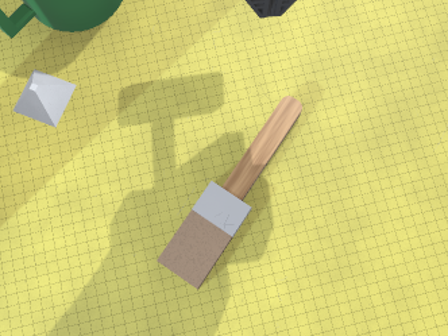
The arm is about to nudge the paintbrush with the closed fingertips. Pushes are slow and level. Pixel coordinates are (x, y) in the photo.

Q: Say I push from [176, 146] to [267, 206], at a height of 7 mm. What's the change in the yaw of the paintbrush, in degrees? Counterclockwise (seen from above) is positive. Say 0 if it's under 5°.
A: -27
